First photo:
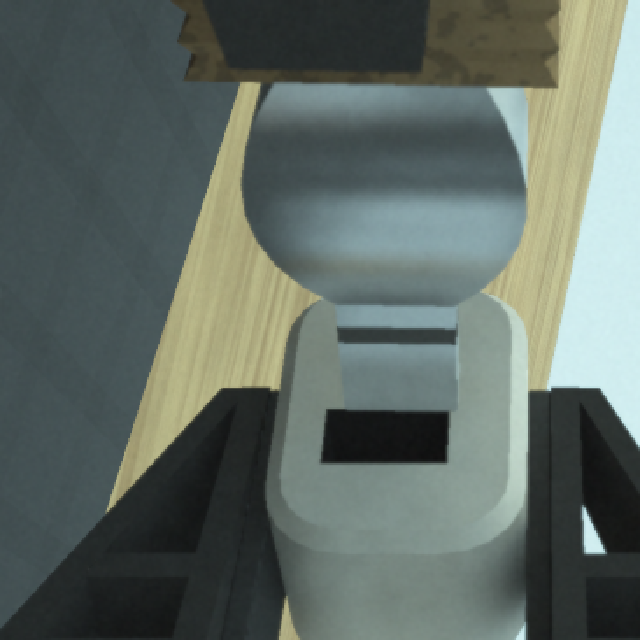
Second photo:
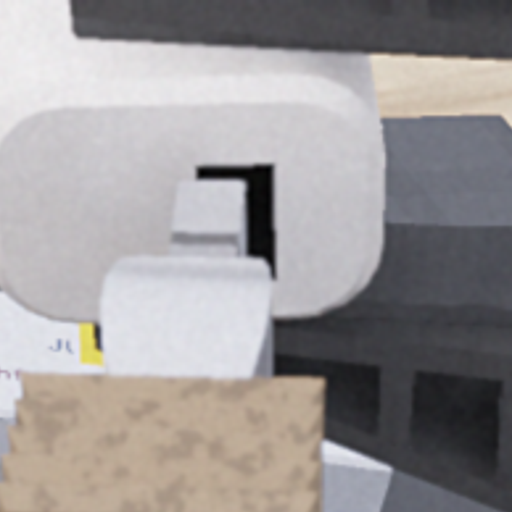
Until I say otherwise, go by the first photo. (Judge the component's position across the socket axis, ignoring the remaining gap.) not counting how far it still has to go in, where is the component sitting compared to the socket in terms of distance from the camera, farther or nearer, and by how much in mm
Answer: farther, 1 mm
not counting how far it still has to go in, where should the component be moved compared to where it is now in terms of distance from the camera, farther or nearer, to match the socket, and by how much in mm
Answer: nearer, 1 mm
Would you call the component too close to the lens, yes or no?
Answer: No
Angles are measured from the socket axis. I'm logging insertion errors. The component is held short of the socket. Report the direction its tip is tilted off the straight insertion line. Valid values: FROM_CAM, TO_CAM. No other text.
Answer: TO_CAM
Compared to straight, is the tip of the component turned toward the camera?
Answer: Yes
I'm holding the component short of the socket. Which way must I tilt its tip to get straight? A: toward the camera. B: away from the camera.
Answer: B
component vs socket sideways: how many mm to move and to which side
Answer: 2 mm, left
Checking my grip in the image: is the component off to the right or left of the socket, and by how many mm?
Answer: Right, 2 mm
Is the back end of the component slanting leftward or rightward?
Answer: It slants rightward.
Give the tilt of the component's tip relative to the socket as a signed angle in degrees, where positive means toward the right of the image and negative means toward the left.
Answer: -2.0°
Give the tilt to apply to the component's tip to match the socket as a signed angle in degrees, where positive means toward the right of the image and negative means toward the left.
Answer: +2.0°
